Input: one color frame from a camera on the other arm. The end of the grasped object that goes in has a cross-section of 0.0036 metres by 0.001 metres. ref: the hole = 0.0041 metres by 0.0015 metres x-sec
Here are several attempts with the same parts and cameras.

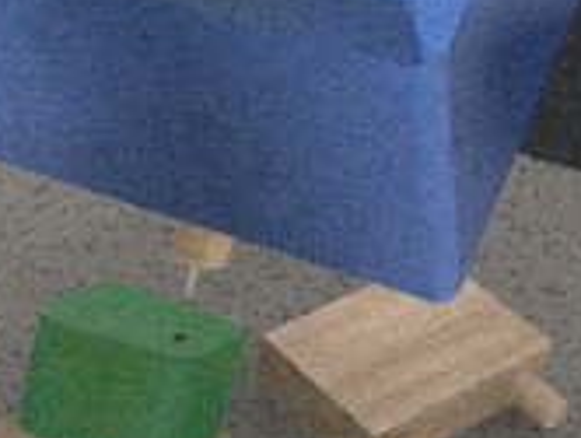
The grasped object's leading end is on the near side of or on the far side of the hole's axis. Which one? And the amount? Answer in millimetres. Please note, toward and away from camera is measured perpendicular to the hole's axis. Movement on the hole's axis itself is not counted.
0 mm

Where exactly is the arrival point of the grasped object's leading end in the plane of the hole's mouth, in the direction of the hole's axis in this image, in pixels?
(179, 337)

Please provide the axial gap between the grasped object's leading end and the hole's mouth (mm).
7 mm

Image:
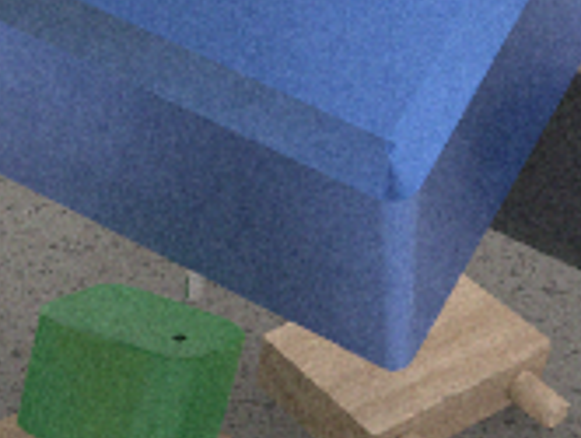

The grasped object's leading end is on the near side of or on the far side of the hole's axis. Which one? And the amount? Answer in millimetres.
Far side, 1 mm

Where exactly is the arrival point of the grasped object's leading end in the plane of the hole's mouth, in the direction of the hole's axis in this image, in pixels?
(183, 336)

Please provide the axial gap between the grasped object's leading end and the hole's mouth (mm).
6 mm

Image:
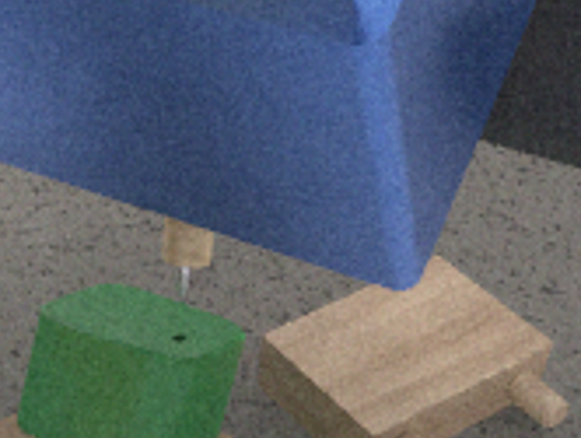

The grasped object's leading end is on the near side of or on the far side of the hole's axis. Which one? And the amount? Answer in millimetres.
0 mm

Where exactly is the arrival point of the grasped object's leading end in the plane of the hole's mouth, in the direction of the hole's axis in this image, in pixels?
(170, 335)

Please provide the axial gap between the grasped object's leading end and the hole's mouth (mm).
7 mm

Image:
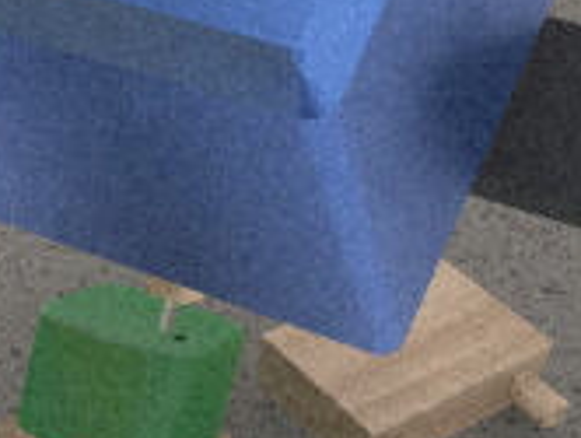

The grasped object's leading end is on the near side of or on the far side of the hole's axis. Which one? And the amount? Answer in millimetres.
Near side, 8 mm

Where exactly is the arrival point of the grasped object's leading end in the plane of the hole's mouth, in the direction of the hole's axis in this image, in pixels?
(161, 349)

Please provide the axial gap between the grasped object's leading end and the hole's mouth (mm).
3 mm

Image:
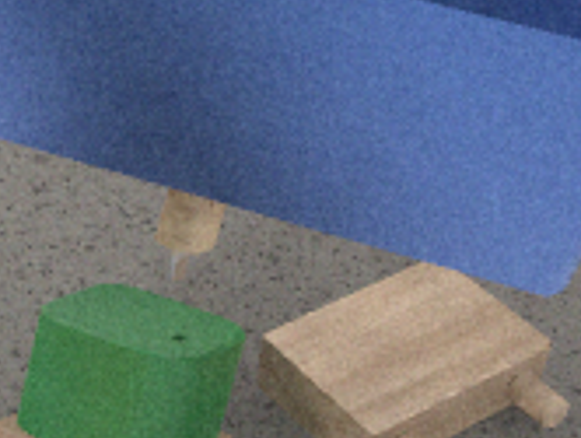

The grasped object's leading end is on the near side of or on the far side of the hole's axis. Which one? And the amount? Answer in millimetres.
Near side, 7 mm

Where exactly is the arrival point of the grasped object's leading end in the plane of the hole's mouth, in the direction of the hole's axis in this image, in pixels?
(157, 344)

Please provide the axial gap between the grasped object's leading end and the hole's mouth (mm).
11 mm

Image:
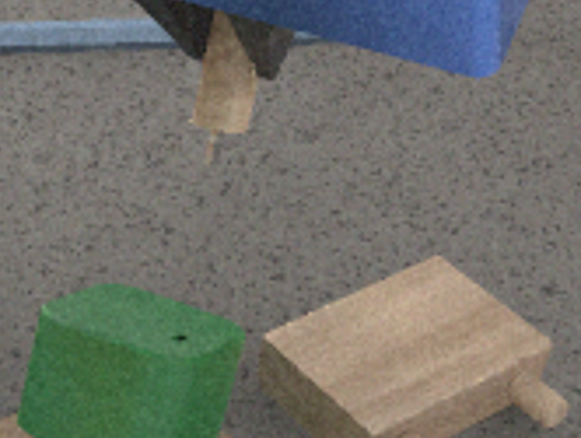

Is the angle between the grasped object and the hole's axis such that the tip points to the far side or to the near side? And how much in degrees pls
Near side, 1 degree

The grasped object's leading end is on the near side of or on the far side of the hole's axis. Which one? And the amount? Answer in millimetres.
0 mm

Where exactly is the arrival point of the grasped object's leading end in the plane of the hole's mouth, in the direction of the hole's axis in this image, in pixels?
(167, 334)

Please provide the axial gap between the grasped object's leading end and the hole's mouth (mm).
27 mm

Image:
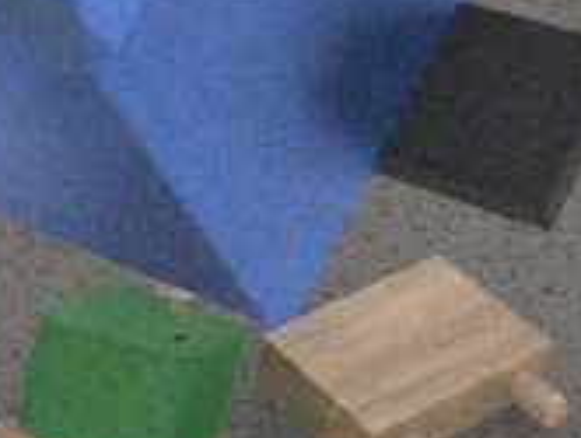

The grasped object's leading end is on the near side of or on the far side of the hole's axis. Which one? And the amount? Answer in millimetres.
Near side, 3 mm

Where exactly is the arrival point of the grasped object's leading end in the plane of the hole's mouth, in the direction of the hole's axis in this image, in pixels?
(170, 341)

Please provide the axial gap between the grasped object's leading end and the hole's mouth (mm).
3 mm

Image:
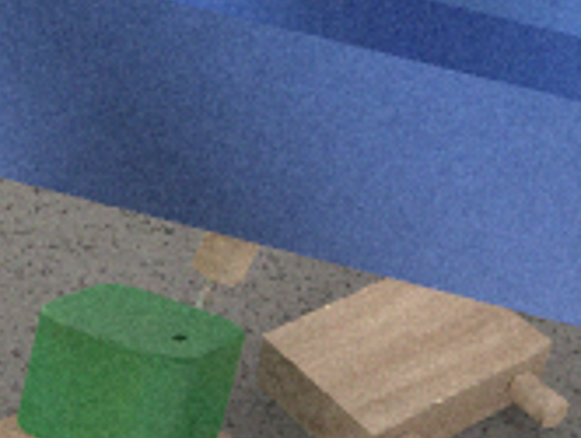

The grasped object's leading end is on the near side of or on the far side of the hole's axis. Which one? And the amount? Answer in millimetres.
Near side, 5 mm

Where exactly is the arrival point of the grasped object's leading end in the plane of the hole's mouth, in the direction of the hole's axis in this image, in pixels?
(189, 349)

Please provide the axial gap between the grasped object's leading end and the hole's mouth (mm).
7 mm
